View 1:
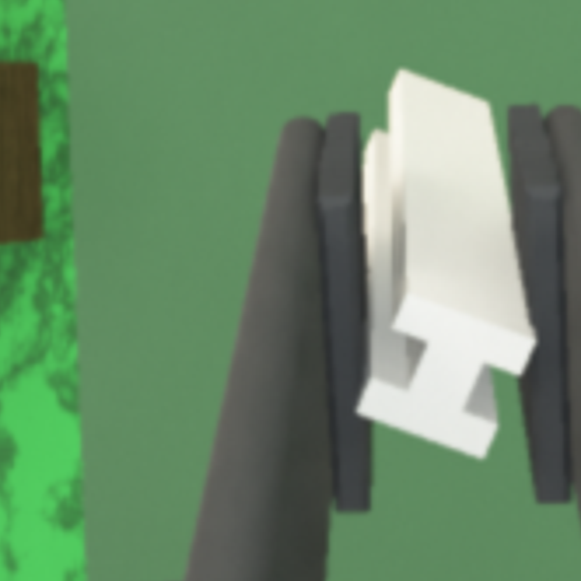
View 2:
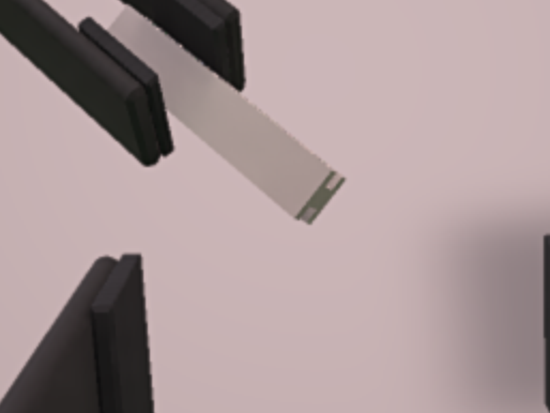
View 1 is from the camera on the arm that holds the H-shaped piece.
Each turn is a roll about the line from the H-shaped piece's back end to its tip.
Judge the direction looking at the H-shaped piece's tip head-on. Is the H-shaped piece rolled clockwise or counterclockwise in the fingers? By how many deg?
Counterclockwise, 25°
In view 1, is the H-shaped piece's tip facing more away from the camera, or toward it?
Away
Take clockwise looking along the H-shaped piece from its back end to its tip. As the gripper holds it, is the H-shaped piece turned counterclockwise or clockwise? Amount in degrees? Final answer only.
Clockwise, 25°
